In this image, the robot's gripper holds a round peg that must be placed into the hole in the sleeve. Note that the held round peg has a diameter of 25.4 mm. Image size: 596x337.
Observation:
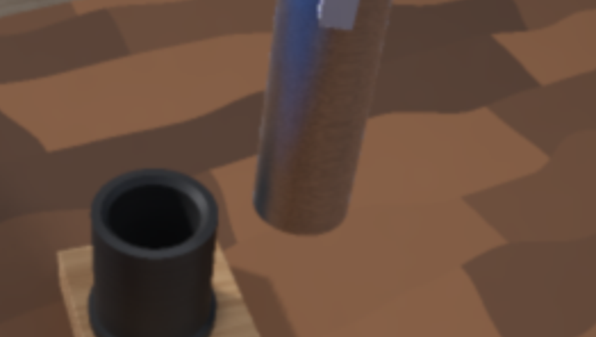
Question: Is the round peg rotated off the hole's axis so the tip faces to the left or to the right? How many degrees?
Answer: 0°

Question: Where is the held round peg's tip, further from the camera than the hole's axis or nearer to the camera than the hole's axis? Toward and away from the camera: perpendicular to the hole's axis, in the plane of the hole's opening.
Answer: Nearer

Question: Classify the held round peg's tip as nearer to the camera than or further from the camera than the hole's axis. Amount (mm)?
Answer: Nearer, 5 mm
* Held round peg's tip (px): (300, 202)
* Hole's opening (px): (154, 211)
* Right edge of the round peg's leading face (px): (347, 206)
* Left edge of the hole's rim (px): (108, 206)
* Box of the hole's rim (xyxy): [107, 179, 201, 244]
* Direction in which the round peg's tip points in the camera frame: [-0.08, 0.69, 0.72]
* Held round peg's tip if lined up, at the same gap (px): (155, 174)
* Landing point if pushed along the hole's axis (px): (294, 237)
